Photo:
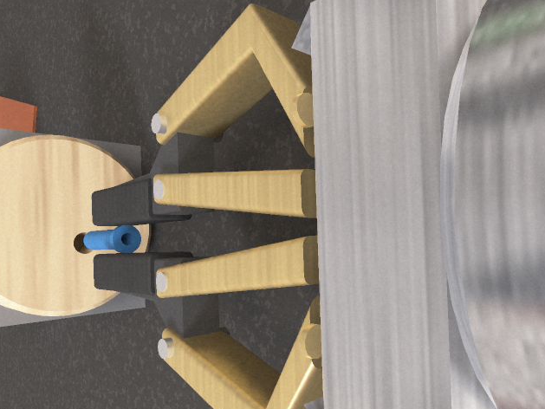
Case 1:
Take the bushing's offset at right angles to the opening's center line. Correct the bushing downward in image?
Yes
